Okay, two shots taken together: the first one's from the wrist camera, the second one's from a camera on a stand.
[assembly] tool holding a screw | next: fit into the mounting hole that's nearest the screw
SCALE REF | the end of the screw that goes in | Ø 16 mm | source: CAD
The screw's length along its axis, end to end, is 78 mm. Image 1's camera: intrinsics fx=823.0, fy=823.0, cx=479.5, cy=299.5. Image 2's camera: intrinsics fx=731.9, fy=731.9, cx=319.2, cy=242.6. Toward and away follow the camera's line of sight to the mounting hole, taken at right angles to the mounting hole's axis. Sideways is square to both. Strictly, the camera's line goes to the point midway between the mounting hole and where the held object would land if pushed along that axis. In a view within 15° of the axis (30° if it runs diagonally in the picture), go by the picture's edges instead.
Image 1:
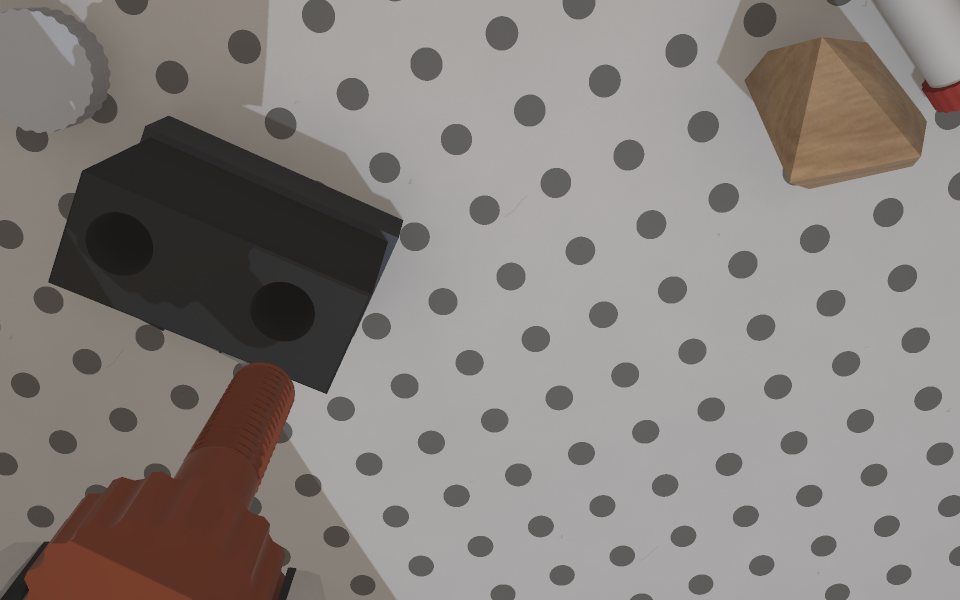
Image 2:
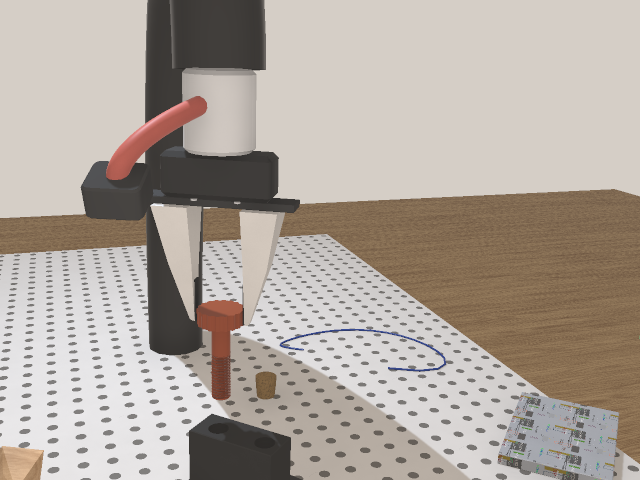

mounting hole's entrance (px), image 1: [282, 312]
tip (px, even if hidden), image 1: [263, 390]
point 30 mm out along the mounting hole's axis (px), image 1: [255, 360]
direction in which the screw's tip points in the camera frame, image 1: [-0.01, -0.36, 0.93]
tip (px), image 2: [221, 396]
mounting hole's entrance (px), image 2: [218, 428]
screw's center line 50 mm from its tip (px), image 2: [220, 340]
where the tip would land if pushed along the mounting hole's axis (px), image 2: [221, 421]
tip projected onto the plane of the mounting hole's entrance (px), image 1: [284, 349]
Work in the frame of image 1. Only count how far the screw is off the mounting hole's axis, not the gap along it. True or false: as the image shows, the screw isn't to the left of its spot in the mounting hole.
True
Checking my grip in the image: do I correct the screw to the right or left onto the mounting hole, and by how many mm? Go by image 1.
Left, 4.9 mm
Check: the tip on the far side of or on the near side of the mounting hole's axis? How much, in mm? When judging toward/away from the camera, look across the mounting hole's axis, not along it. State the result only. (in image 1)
far side, 9.7 mm
